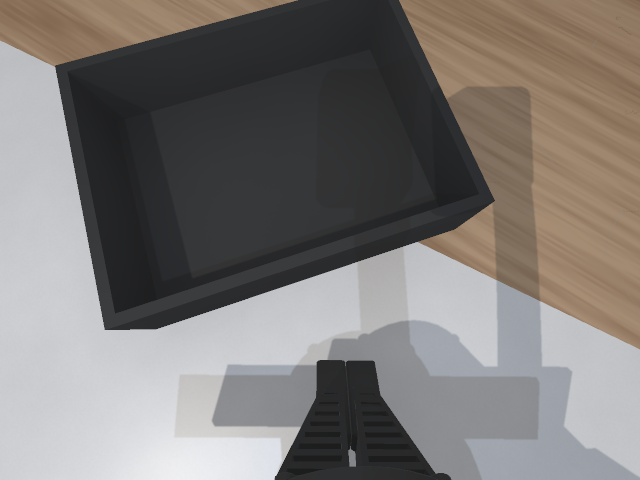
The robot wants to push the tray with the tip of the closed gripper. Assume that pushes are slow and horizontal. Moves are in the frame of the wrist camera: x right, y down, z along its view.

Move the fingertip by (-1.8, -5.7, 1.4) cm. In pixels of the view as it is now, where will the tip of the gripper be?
(298, 216)

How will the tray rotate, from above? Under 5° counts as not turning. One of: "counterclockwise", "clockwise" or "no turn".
no turn

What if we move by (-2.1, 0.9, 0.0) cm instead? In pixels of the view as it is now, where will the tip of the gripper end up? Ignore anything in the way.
(289, 392)
